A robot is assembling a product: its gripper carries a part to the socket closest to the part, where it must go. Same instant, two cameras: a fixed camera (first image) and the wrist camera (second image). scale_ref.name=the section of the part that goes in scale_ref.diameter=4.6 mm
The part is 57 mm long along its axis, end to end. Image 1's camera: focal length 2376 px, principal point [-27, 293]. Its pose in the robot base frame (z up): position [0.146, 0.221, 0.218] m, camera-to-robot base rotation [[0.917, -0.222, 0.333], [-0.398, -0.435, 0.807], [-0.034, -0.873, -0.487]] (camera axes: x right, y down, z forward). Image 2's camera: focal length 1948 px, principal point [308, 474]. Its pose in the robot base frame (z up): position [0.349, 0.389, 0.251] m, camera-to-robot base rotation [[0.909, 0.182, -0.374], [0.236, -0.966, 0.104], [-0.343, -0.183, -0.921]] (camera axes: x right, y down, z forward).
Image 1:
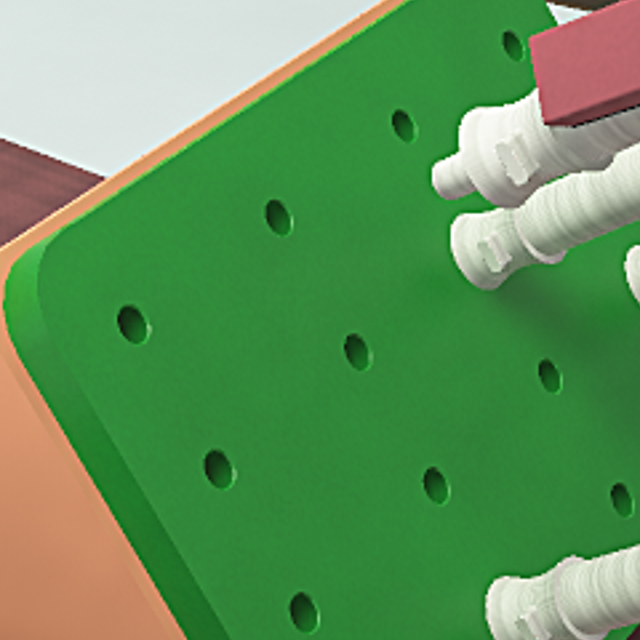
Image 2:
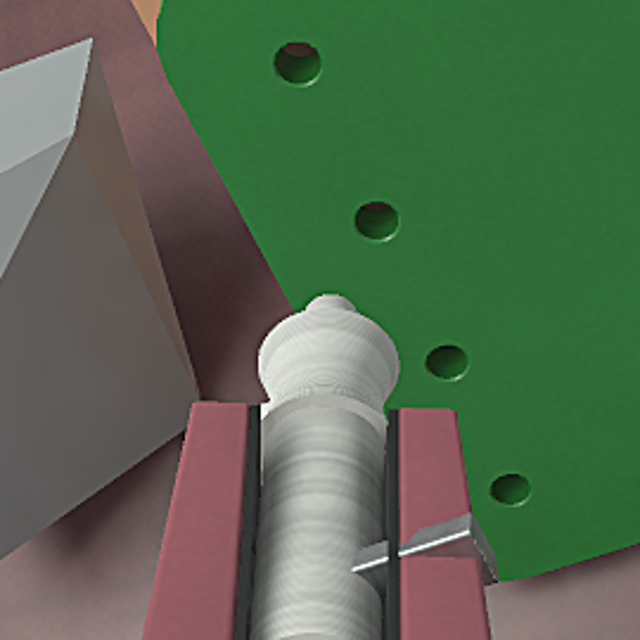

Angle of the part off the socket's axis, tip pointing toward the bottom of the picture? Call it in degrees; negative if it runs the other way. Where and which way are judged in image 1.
-0.3

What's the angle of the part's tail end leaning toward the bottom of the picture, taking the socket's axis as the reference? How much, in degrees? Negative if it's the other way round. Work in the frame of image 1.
0.3

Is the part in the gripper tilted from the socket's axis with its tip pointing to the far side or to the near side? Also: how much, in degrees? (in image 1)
0.7 deg to the far side

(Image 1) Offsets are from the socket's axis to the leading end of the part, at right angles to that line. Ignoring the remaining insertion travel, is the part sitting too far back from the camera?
Yes.
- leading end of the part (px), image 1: [445, 181]
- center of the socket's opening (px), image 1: [134, 324]
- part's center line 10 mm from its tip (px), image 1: [513, 150]
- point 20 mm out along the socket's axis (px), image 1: [243, 273]
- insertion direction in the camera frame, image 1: [-0.61, 0.32, 0.73]
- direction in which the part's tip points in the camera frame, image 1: [-0.60, 0.31, 0.74]
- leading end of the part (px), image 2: [330, 315]
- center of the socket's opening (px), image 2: [298, 64]
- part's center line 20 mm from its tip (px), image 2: [324, 460]
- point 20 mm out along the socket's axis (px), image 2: [292, 158]
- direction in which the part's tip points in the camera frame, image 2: [0.04, -0.63, 0.77]
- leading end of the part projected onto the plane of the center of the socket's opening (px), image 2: [338, 57]
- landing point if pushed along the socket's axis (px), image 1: [156, 317]
